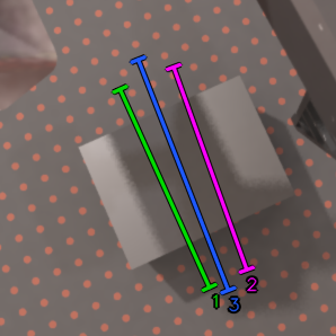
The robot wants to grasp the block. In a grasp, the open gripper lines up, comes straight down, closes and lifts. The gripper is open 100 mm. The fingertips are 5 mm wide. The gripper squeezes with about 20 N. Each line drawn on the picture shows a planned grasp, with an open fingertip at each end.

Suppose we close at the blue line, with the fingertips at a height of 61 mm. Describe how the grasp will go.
The fingers miss it, and close on air.
